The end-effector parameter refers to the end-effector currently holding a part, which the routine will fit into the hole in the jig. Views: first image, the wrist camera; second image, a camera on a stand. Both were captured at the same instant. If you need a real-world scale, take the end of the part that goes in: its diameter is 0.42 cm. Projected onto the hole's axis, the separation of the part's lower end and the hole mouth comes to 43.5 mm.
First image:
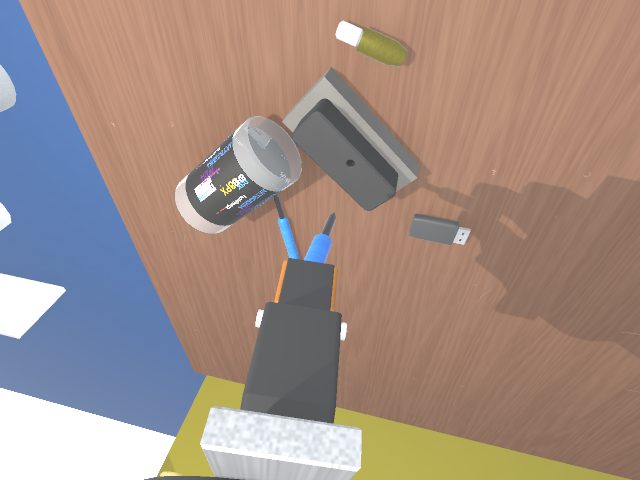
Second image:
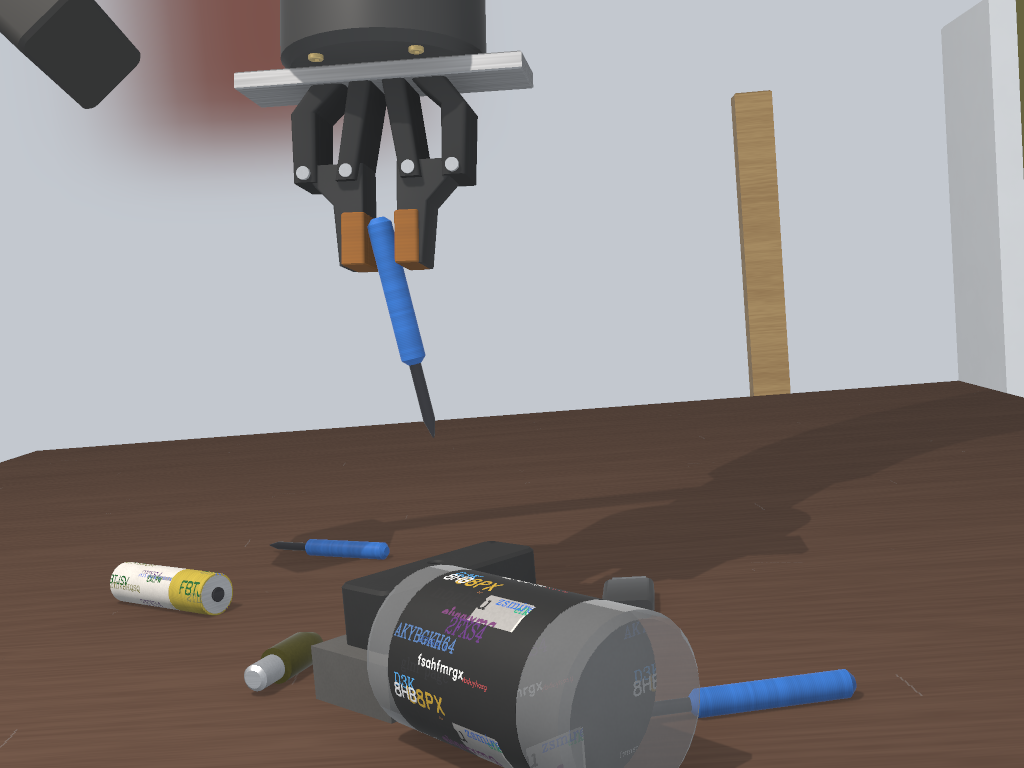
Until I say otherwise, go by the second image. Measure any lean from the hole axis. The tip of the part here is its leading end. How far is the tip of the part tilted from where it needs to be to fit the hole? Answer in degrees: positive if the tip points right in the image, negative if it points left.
+9°
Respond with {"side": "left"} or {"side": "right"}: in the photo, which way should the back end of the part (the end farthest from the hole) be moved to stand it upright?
{"side": "right"}
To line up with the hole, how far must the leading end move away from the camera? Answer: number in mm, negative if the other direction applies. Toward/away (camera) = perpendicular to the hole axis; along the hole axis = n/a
0.9
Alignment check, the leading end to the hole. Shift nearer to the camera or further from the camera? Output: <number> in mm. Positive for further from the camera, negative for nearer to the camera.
0.9
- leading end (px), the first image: [334, 212]
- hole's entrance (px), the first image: [350, 163]
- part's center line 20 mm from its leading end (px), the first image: [326, 232]
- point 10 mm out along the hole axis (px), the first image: [347, 172]
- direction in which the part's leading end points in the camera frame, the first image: [0.22, -0.53, 0.82]
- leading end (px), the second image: [433, 437]
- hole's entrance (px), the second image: [435, 562]
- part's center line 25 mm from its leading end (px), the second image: [415, 367]
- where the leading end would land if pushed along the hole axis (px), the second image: [444, 561]
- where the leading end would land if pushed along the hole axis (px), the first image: [349, 168]
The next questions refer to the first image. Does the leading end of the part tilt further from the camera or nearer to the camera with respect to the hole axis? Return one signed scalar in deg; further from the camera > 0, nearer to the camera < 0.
9
